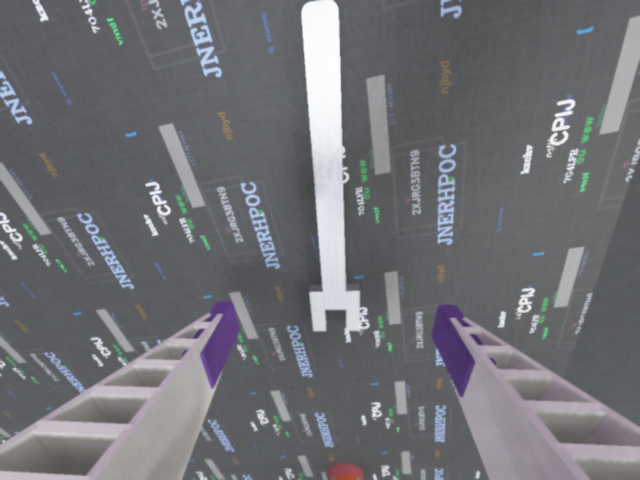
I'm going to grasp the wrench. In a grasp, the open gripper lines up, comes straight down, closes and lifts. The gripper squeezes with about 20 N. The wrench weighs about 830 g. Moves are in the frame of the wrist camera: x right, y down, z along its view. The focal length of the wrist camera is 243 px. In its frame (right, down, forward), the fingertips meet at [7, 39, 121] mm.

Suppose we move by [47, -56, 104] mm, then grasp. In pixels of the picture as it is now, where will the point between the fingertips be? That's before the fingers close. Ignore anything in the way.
[377, 222]

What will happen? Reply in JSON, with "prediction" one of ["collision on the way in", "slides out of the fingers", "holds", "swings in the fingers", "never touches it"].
{"prediction": "collision on the way in"}

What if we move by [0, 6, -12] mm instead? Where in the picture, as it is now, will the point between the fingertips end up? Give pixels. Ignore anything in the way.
[334, 342]

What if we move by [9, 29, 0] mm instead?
[351, 376]
